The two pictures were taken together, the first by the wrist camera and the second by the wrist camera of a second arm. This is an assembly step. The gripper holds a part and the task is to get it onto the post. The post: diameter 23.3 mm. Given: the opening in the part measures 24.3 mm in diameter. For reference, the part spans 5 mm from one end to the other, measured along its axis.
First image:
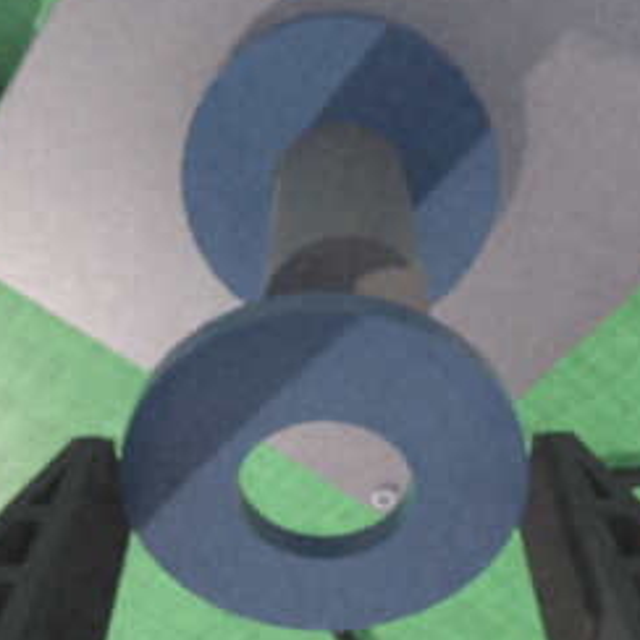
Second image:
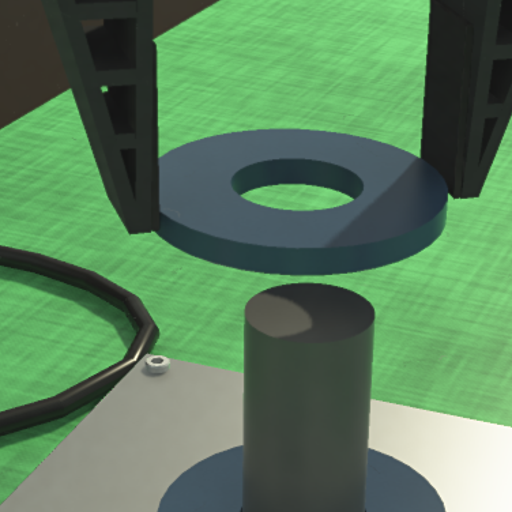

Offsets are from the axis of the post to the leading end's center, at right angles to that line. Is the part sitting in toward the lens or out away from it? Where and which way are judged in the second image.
out

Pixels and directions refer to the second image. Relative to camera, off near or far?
Far

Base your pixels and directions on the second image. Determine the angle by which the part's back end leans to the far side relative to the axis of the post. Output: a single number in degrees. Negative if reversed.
0

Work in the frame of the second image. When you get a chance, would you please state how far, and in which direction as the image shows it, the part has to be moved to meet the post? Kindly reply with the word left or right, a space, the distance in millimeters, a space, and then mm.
right 3 mm

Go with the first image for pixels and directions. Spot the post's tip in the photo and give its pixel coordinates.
(346, 317)

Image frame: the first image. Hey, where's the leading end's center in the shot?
(324, 471)

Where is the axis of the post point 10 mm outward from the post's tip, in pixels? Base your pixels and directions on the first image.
(347, 354)

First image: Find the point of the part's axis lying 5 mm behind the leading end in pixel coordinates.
(325, 493)

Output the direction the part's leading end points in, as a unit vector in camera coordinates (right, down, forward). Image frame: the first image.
[-0.02, -0.66, 0.75]

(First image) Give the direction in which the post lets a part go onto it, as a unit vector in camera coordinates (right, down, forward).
[-0.02, -0.66, 0.75]

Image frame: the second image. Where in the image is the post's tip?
(310, 311)

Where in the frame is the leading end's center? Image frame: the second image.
(297, 210)

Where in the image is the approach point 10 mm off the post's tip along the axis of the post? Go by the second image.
(311, 261)

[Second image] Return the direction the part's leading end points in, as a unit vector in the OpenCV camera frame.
[-0.08, 0.88, 0.46]

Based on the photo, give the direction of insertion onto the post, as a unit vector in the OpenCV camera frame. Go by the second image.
[-0.08, 0.88, 0.46]

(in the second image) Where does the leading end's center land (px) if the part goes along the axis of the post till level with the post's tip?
(295, 267)

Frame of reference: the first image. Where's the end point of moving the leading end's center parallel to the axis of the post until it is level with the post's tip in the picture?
(324, 422)
